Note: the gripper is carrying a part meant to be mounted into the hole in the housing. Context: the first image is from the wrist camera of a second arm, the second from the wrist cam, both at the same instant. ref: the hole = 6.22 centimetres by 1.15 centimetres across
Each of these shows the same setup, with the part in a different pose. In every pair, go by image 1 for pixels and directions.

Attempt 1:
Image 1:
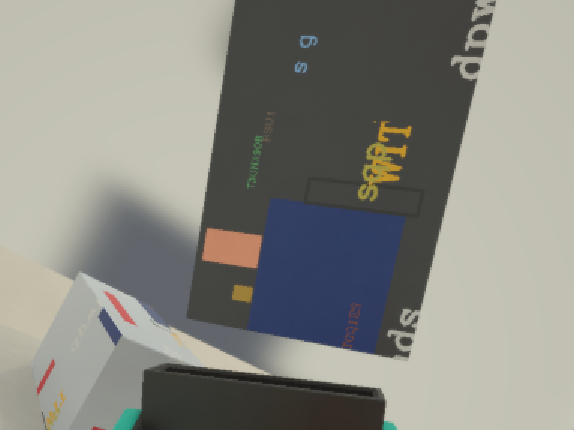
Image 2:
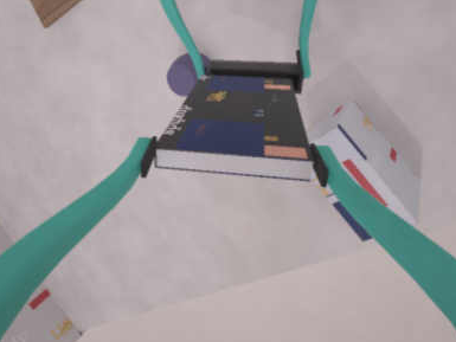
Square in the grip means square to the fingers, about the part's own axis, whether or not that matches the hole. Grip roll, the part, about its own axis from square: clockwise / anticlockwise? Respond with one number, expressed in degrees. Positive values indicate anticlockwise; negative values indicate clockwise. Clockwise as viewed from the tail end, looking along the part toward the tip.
+1

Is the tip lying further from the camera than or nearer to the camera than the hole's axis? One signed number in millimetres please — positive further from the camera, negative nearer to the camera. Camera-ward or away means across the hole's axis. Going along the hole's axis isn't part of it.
-2.7

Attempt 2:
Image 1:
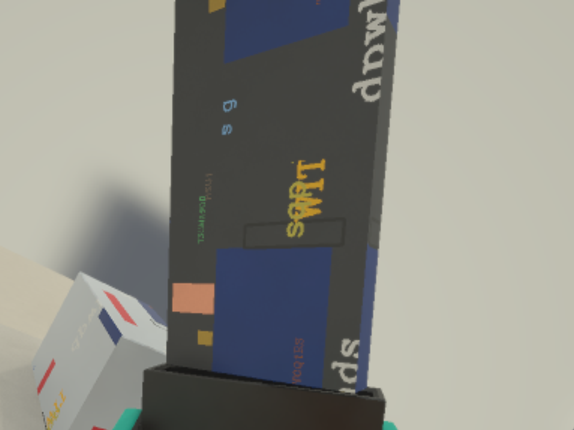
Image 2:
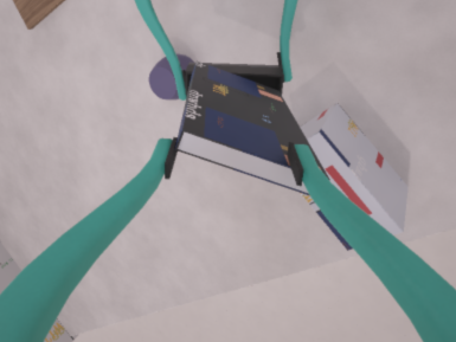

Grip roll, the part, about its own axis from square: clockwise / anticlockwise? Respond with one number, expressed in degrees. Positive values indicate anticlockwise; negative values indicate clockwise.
-19

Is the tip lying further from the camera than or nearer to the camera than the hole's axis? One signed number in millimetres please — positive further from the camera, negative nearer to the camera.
-2.1

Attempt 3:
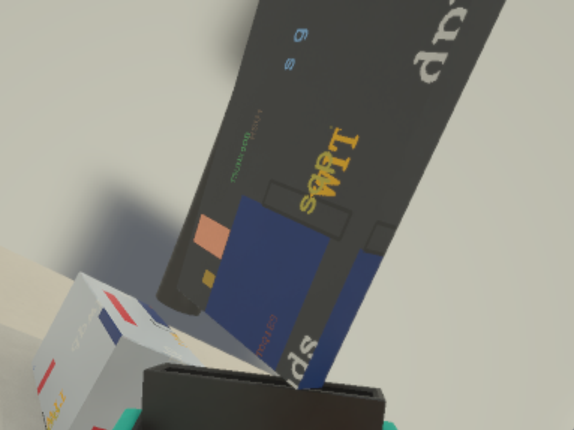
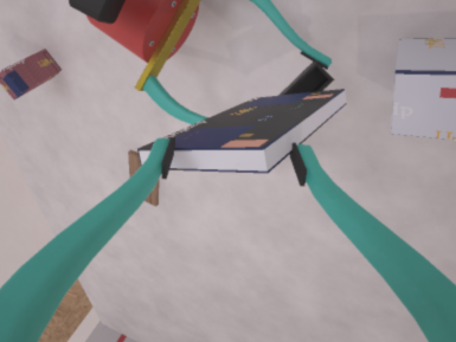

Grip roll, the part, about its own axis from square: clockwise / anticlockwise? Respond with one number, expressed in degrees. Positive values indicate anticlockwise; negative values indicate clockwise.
+15

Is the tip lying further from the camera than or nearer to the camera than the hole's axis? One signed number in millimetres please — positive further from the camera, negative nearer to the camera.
+1.2
